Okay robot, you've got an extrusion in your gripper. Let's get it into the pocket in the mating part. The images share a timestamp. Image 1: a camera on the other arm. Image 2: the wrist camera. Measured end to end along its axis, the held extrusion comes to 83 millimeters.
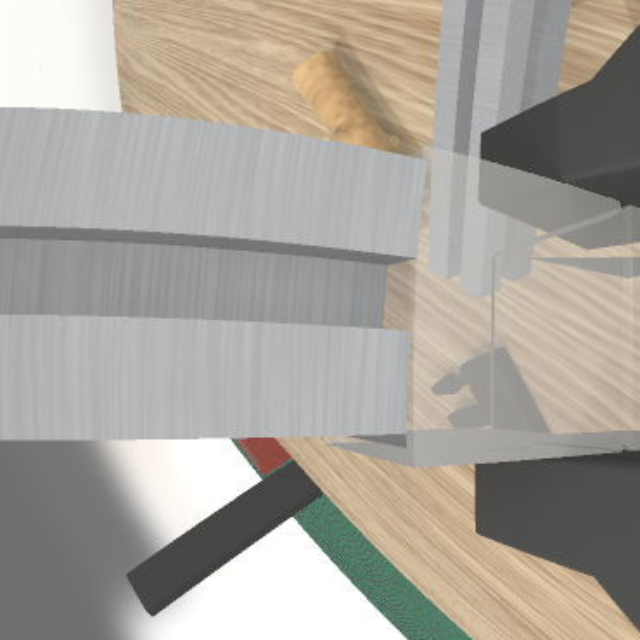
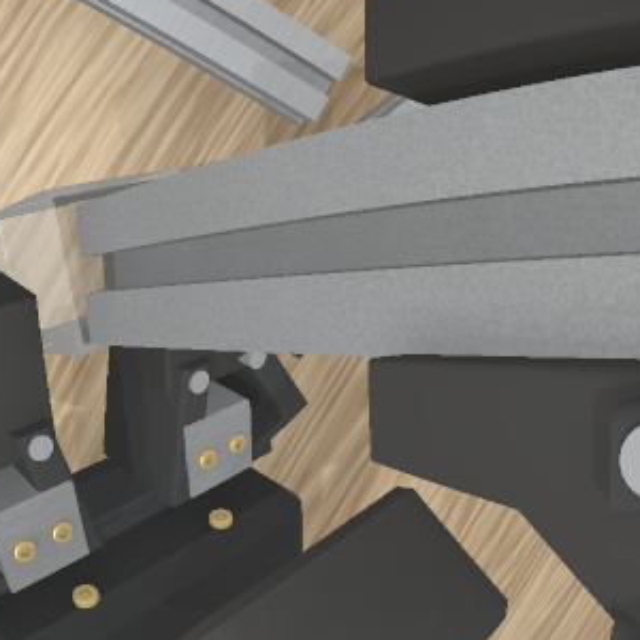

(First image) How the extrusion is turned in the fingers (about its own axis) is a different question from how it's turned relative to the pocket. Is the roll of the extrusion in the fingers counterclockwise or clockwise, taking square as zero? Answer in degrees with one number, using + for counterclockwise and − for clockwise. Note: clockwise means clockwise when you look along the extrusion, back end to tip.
7
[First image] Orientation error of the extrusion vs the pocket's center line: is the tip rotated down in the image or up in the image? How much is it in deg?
0°
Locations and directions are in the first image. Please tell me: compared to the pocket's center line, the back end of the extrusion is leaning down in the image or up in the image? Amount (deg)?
0°
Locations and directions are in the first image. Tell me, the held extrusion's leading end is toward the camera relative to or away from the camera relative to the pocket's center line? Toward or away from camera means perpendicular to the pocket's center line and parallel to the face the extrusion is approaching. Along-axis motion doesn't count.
toward
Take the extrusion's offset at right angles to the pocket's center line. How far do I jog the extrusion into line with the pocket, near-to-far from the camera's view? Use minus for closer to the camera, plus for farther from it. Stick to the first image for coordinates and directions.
+1.9 mm
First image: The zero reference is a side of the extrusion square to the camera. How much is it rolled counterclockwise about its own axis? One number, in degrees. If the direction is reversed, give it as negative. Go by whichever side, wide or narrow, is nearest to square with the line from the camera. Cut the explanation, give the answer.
4
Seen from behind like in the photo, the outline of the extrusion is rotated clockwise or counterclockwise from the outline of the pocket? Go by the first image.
clockwise
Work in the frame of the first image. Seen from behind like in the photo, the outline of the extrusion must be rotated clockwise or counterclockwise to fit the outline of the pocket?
counterclockwise
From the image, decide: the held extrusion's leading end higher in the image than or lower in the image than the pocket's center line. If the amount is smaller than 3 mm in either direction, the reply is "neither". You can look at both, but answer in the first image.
neither
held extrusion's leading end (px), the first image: x=366, y=299
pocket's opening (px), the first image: x=359, y=319
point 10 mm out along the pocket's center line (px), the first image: x=251, y=312
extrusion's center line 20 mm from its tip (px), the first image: x=134, y=285
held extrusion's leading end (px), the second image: x=139, y=268
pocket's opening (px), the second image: x=128, y=256
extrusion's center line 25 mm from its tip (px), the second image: x=238, y=255
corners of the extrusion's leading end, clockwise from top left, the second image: x=75, y=206, x=186, y=199, x=199, y=323, x=91, y=344
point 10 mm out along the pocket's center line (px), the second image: x=162, y=250
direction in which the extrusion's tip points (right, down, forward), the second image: [-0.82, 0.01, 0.57]
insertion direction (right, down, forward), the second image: [-0.82, 0.01, 0.57]
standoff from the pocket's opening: 0.2 mm
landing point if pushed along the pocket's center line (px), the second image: x=139, y=268
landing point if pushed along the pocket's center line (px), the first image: x=368, y=299
